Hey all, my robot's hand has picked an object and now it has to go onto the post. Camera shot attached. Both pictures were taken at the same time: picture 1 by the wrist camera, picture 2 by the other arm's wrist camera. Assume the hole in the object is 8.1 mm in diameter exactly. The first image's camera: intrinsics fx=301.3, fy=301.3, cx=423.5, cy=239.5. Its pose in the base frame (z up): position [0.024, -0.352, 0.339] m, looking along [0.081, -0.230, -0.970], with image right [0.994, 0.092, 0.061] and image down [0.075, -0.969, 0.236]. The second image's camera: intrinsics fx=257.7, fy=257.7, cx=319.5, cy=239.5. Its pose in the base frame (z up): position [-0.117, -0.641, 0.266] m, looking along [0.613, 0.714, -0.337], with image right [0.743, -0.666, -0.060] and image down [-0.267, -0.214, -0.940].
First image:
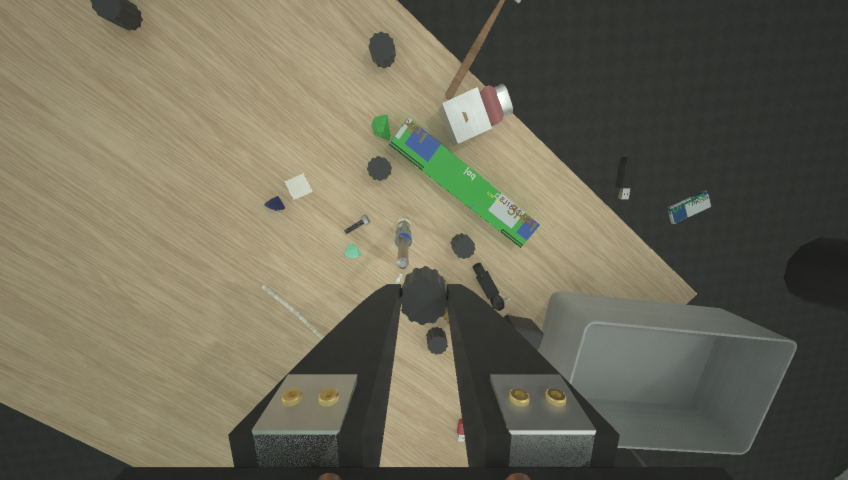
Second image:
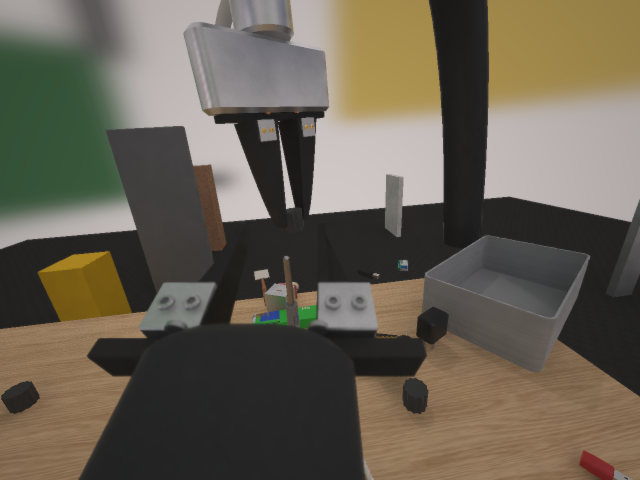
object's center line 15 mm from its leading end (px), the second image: (291, 216)
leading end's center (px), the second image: (293, 229)
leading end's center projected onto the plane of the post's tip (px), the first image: (421, 269)
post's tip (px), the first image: (402, 264)
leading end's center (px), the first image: (424, 287)
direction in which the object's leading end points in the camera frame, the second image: [0.14, 0.93, 0.35]
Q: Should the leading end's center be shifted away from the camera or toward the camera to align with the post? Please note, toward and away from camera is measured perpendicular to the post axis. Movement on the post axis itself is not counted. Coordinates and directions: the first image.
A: toward
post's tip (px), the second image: (286, 256)
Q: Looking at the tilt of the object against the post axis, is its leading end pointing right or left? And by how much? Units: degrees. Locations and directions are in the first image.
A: right, 4°
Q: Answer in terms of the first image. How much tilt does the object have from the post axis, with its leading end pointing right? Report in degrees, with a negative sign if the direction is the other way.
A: 4
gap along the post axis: 30 mm
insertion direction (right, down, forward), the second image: [0.06, 0.94, 0.34]
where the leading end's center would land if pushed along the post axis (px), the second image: (296, 254)
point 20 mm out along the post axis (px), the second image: (284, 239)
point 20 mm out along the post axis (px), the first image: (402, 274)
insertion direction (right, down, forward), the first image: [-0.06, -0.24, 0.97]
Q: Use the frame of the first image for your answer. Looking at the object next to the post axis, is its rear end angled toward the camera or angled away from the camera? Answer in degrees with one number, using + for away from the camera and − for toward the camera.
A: -3
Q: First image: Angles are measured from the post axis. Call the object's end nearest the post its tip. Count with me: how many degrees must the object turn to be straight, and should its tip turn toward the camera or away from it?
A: 3 degrees, toward the camera.
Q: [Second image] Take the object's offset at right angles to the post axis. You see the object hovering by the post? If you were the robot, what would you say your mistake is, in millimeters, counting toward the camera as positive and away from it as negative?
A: -4 mm
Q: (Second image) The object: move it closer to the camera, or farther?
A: Closer
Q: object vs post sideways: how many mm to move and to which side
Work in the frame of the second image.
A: 12 mm, left
